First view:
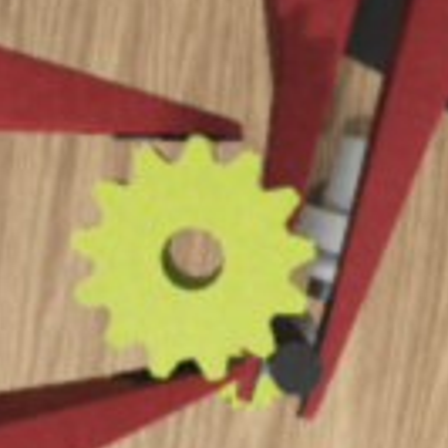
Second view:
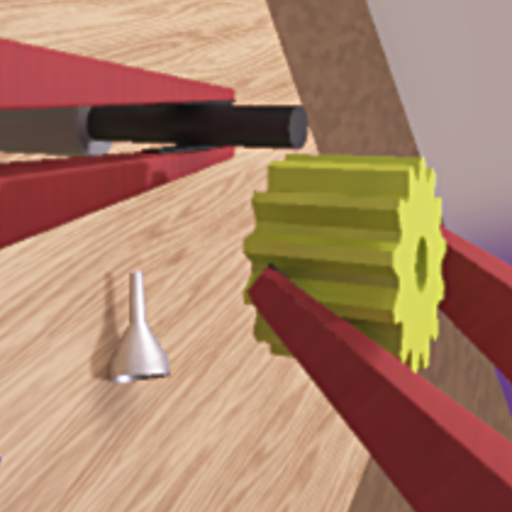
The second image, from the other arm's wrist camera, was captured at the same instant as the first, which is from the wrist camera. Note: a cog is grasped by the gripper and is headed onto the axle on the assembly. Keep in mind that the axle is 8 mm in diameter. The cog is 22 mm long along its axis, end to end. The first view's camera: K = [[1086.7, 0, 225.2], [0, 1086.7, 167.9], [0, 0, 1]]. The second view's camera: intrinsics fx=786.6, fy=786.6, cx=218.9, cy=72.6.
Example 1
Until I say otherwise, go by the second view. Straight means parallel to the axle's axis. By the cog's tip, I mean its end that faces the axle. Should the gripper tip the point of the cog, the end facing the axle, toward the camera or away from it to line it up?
Away from it
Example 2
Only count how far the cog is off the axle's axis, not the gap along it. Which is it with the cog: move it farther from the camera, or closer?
Move it farther from the camera, 10.5 mm.
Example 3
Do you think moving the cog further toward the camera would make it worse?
Yes
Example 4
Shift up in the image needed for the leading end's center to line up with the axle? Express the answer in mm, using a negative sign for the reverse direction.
20.7
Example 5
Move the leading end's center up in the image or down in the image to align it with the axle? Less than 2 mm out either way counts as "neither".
Up
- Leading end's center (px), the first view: (198, 248)
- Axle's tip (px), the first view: (296, 369)
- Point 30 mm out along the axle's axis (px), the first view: (310, 399)
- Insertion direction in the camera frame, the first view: [0.01, 0.06, 1.00]
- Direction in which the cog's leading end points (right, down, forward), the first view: [0.01, 0.01, 1.00]
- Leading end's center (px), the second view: (284, 251)
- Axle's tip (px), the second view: (299, 127)
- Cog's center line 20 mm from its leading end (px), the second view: (409, 263)
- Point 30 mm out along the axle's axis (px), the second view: (473, 132)
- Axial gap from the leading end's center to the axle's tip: 3.5 mm
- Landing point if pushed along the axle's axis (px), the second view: (264, 249)
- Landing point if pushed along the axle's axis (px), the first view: (199, 247)
